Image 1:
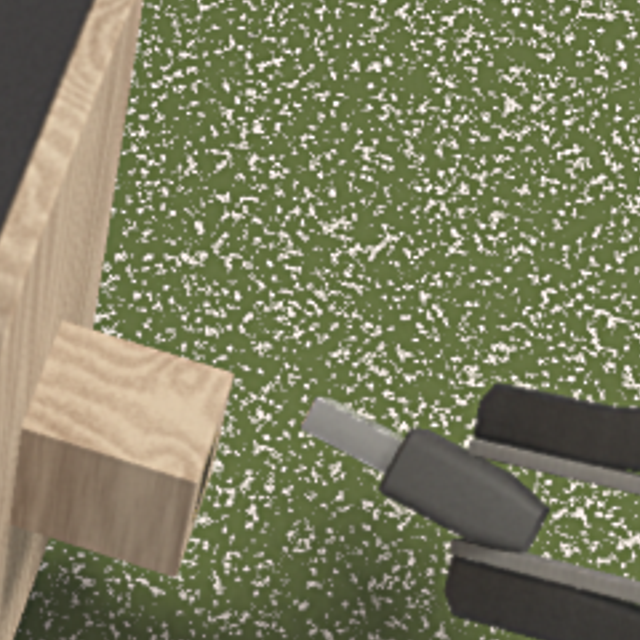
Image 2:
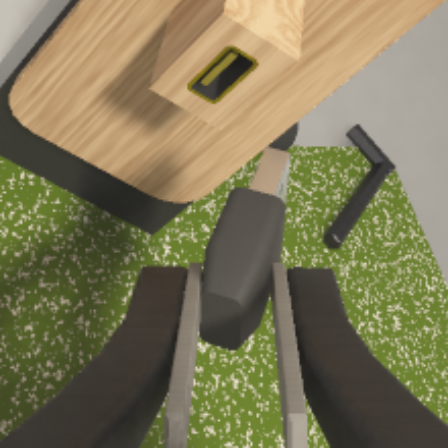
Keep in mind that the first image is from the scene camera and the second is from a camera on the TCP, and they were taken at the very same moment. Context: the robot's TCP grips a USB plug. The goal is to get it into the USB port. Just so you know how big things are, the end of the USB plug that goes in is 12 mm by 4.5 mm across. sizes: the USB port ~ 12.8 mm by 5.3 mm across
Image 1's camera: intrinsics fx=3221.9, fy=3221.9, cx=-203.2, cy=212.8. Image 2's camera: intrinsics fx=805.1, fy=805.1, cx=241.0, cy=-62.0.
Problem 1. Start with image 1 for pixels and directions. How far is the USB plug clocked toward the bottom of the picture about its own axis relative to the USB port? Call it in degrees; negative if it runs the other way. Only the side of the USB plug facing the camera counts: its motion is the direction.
35
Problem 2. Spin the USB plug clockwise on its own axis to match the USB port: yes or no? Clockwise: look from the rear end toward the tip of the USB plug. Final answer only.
Yes
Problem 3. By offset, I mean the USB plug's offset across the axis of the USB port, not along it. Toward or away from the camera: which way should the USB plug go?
Toward the camera
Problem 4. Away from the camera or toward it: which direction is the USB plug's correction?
Toward the camera.
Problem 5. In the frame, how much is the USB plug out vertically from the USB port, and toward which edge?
11.5 mm, toward the top edge
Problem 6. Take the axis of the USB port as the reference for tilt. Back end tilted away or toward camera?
toward
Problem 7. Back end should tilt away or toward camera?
away
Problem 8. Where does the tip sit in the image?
(315, 413)
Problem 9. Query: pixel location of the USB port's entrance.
(204, 477)
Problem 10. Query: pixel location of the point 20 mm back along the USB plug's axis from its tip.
(459, 490)
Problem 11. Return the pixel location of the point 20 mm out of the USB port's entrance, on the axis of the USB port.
(364, 527)
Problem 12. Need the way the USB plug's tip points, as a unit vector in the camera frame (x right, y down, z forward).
[-0.83, -0.45, 0.31]
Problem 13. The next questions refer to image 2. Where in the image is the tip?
(275, 175)
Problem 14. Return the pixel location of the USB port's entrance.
(221, 75)
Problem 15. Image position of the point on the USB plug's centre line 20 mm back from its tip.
(241, 265)
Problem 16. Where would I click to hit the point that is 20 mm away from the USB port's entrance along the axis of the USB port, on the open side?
(204, 166)
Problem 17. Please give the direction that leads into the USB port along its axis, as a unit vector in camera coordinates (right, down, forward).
[0.12, -0.57, 0.81]
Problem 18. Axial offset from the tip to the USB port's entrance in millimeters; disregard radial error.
10.2 mm
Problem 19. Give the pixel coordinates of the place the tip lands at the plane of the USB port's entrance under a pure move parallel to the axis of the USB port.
(280, 130)
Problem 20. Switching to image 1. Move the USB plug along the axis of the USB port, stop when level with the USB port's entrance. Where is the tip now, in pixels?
(236, 388)
